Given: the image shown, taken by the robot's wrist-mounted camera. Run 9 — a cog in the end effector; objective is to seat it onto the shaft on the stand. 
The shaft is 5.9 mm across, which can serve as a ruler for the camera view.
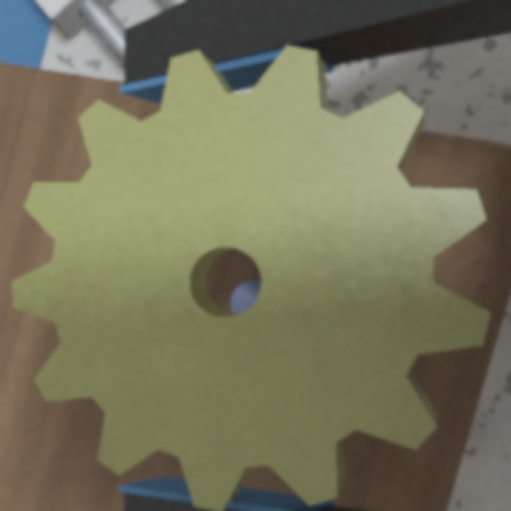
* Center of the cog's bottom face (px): (239, 280)
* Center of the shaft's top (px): (253, 302)
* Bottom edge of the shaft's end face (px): (254, 325)
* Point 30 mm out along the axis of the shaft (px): (230, 286)

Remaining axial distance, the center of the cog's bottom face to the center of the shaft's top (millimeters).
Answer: Unclear from nearly end-on: probably 7 to 21 mm. A look from the side would settle it.

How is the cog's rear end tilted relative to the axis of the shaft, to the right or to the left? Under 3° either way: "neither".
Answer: Left

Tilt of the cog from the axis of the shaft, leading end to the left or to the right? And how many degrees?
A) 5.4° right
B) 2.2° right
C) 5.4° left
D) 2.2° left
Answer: A

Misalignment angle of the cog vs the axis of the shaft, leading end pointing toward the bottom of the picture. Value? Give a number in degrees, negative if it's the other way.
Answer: -5.5

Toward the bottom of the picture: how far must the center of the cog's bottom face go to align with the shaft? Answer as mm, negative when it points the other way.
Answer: +1.7

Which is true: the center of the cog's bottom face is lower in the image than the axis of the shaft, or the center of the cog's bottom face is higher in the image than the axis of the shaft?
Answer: Higher
